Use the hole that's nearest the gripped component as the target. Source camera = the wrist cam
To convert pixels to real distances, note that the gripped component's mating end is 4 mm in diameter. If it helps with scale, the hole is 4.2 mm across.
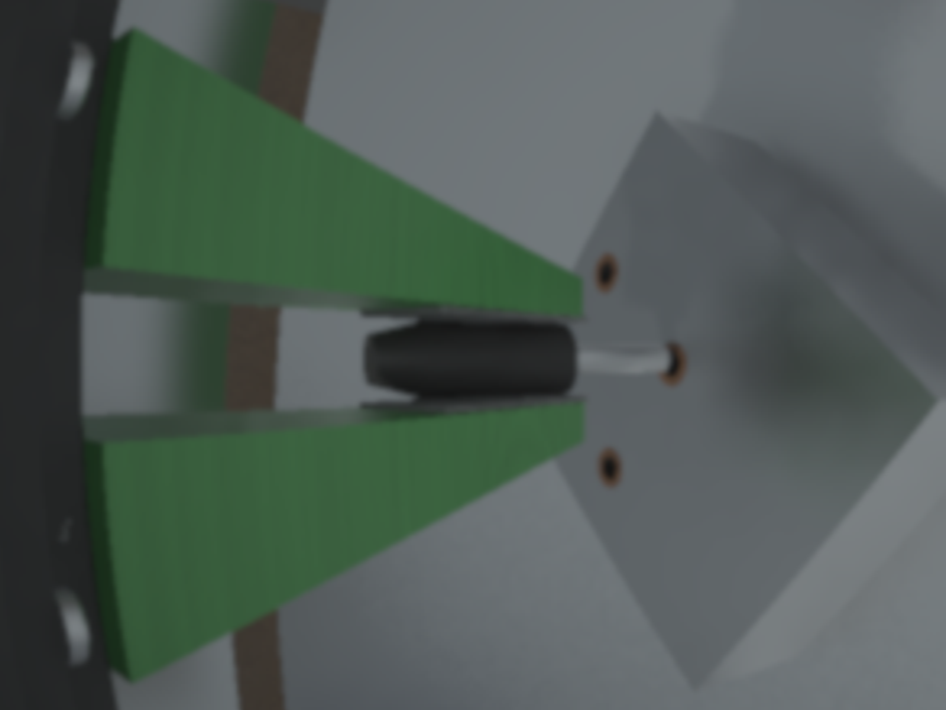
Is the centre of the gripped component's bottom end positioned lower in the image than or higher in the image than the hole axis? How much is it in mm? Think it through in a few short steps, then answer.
Leading end at x=665, y=358, hole at x=671, y=364
Gap along the axis ≈ 1.3 mm
Pushed straight in, it lands at x=671, y=358
Its miss has a component of 5.3 px up in the image
Scale that way ≈ 6.38 px/mm
Offset = 5.3 / 6.38 = 0.8 mm
Answer: 0.8 mm higher
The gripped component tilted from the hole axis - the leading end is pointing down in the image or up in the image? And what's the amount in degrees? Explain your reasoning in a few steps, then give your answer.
Leading end at x=665, y=358
30 mm back along its center line: x=485, y=359
If it were straight, that would be at x=496, y=350
The difference has a component of 9.6 px down in the image
At about 7.44 px/mm, that's 9.6 / 7.44 = 1.3 mm
Its back end leans asin(1.3 / 30) = 2° that way, so its leading end points up in the image
Answer: 2 degrees up
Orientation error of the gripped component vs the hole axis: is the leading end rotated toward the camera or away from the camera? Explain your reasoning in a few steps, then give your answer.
Leading end at x=665, y=358
30 mm back along its center line: x=485, y=359
If it were straight, that would be at x=496, y=350
The difference has a component of 12.5 px away from the camera
At about 3.53 px/mm, that's 12.5 / 3.53 = 3.5 mm
Its back end leans asin(3.5 / 30) = 7° that way, so its leading end points toward the camera
Answer: toward
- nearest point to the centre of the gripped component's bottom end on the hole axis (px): x=665, y=364
